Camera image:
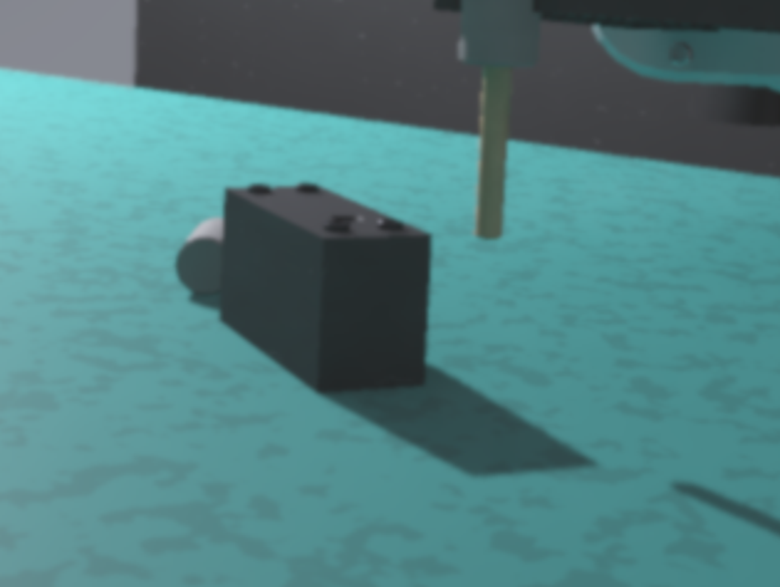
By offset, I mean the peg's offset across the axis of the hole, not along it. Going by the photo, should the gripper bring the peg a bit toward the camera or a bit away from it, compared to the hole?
A bit away from the camera, 14.2 mm.
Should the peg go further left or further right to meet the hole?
left
